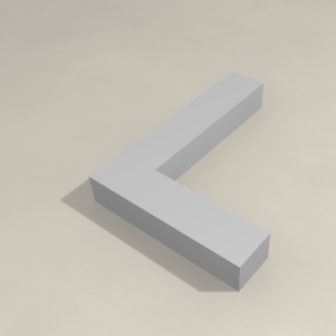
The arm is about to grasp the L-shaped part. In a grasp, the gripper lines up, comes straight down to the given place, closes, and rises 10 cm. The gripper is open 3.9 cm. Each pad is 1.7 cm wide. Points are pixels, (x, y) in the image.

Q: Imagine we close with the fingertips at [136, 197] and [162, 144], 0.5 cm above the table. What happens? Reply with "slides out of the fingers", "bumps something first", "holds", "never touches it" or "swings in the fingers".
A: bumps something first
